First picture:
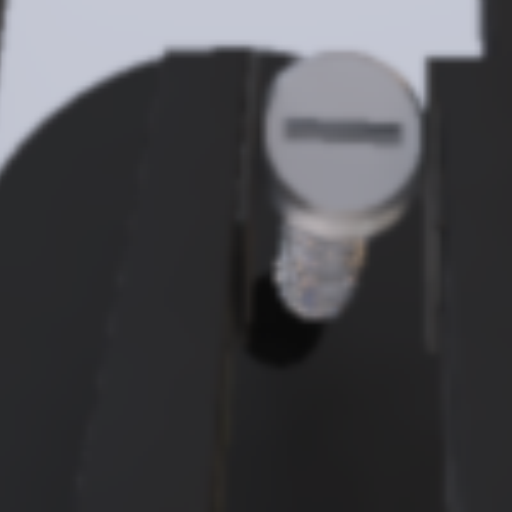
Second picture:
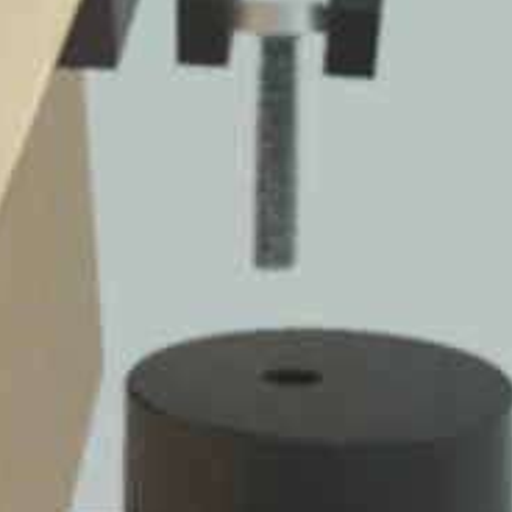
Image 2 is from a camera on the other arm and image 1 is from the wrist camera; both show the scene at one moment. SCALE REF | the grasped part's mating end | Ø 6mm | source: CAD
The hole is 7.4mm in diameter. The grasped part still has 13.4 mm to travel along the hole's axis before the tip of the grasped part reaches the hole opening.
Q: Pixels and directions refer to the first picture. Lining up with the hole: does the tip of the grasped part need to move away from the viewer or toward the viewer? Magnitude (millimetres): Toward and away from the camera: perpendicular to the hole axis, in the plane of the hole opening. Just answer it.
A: away, 0.1 mm

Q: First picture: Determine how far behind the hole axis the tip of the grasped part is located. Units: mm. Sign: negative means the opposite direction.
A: -0.1
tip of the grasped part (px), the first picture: x=316, y=277
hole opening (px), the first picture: x=278, y=319
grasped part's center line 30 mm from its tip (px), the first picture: x=341, y=144
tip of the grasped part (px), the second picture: x=274, y=267
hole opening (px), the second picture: x=292, y=376
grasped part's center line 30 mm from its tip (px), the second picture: x=279, y=20
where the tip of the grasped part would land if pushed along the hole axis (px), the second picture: x=272, y=375
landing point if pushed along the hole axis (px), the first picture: x=308, y=326

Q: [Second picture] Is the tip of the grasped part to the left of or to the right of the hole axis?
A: left
